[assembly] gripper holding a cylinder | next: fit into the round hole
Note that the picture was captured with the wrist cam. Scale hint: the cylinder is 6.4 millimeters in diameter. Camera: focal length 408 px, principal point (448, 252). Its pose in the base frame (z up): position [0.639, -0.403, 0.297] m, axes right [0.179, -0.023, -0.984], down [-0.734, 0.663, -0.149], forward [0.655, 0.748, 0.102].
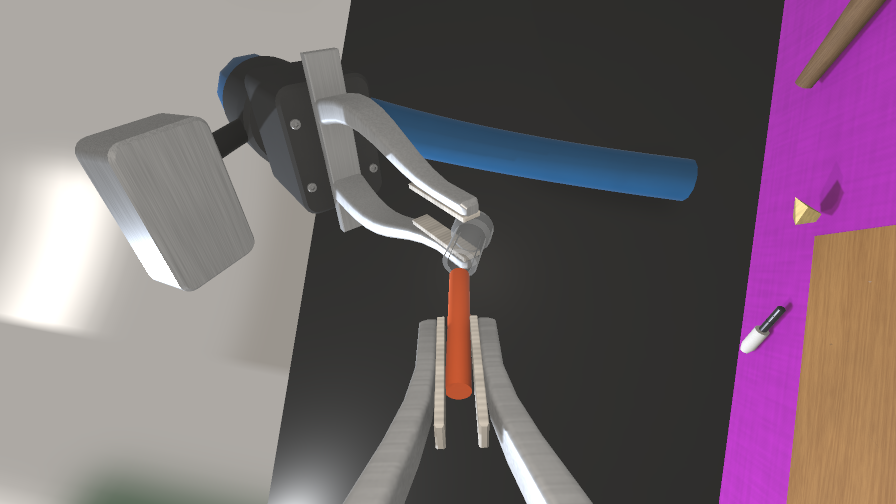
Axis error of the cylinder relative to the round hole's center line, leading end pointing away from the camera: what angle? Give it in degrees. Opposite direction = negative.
+4.1
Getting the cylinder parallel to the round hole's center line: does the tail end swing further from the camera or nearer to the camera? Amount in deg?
Further, 4.1°
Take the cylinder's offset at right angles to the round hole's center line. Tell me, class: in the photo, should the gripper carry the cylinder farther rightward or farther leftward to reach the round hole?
It should carry it farther leftward.
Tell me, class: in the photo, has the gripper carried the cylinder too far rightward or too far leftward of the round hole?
It has carried it too far rightward.
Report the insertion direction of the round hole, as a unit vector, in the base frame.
[0.98, 0.20, -0.08]
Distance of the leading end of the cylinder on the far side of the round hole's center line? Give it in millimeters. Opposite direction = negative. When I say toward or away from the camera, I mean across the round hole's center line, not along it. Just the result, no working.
+3.4
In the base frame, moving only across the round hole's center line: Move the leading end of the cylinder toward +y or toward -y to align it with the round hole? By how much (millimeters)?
-y, 3.6 mm
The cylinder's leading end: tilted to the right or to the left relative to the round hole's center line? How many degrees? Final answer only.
Left, 12.5°
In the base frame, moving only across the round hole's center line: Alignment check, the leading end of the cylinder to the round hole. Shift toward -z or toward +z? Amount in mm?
+z, 0.6 mm
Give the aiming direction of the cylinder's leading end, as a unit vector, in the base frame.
[0.96, 0.22, 0.14]
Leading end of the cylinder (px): (459, 275)
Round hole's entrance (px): (459, 263)
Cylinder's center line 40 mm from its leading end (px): (458, 380)
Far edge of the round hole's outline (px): (456, 272)
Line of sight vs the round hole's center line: 39.6°
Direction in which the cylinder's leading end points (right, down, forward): [0.03, -0.58, 0.81]
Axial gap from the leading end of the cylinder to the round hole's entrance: 1.7 mm
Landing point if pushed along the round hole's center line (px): (460, 272)
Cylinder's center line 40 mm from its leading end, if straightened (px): (421, 376)
